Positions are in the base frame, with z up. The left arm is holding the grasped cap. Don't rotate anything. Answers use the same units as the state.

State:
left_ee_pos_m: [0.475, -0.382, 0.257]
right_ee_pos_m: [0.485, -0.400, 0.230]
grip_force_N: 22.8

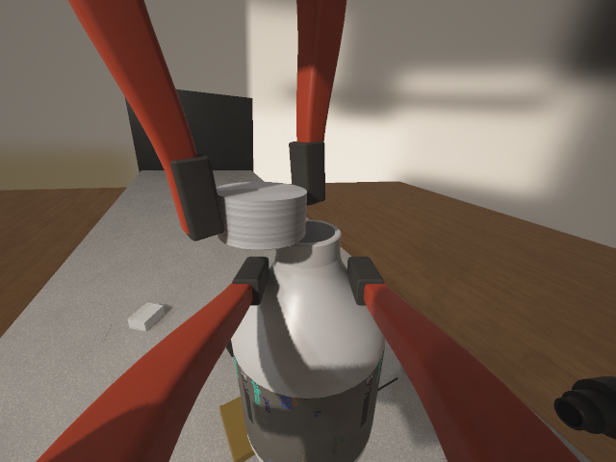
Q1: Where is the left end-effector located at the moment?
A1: [0.475, -0.382, 0.257]

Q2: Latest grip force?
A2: 22.8 N
